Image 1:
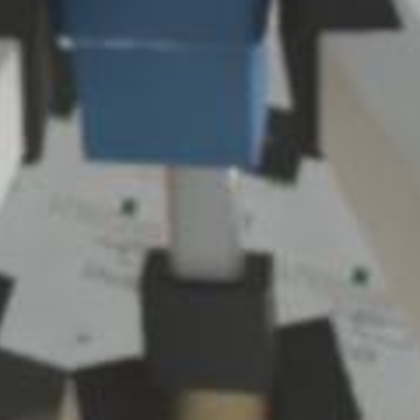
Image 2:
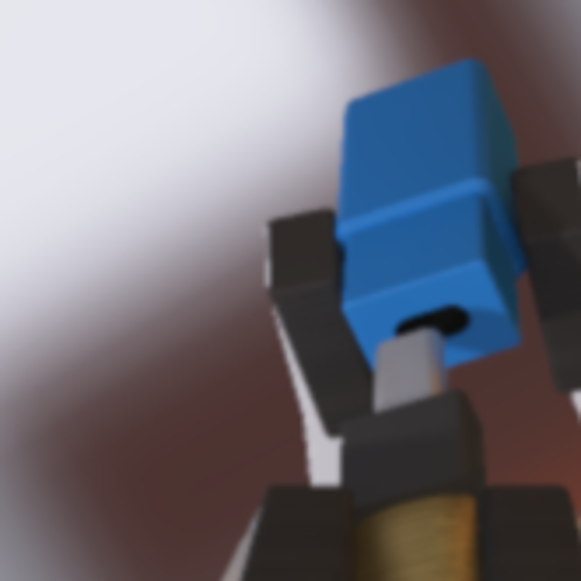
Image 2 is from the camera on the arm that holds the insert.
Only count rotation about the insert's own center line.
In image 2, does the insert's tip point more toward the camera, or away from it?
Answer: away
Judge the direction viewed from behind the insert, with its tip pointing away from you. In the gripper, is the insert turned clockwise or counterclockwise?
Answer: counterclockwise
